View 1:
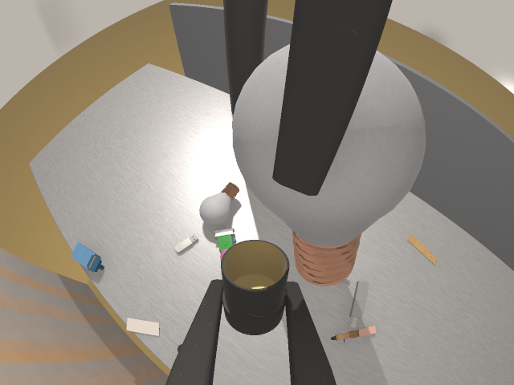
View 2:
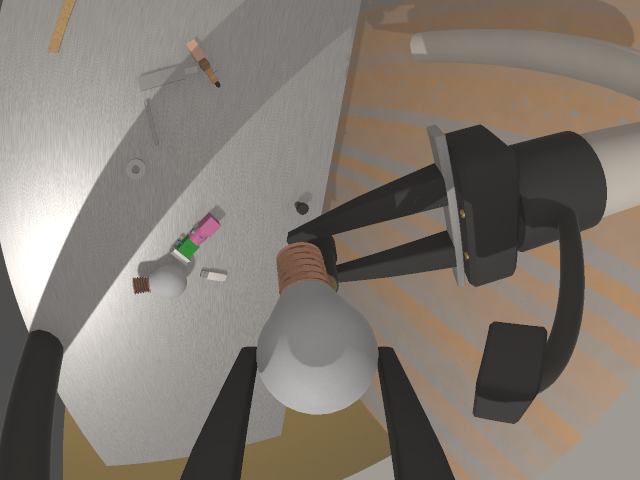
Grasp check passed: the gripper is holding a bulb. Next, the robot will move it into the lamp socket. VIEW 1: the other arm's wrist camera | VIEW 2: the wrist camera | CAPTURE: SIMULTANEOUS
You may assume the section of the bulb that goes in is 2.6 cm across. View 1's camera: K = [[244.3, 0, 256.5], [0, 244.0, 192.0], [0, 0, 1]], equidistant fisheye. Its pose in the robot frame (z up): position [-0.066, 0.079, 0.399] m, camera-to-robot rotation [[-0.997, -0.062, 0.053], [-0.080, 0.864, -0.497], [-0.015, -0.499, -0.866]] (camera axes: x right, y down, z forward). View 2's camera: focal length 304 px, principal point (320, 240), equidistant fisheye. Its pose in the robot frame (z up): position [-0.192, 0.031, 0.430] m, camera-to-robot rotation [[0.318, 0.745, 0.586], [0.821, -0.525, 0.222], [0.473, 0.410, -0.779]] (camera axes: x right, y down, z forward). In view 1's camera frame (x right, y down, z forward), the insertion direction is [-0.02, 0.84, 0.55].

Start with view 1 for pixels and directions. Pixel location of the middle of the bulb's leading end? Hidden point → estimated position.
(324, 261)

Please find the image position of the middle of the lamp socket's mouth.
(255, 262)

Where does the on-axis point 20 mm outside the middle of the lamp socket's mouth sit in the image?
(256, 228)

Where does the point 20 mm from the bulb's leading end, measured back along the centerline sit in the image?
(327, 229)

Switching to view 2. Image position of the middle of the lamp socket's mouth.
(314, 287)

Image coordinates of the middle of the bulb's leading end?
(298, 257)

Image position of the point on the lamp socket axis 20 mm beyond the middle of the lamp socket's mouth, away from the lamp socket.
(316, 312)

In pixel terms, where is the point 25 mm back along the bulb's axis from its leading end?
(305, 294)

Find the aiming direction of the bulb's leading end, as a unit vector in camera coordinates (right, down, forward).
[-0.18, -0.70, 0.69]

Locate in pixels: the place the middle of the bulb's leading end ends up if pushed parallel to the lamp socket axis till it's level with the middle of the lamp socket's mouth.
(298, 252)

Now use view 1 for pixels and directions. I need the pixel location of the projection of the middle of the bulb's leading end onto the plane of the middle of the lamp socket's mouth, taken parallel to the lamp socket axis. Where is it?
(322, 267)

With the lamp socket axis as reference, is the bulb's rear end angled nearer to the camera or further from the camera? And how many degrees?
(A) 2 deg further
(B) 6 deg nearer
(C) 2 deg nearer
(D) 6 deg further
B

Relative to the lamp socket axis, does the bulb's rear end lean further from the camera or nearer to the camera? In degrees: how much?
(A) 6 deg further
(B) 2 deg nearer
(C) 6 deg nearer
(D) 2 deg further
C

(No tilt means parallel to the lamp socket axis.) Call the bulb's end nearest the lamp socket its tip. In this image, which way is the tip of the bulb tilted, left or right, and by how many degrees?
Right, 9 degrees

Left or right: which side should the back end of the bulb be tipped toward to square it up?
Right
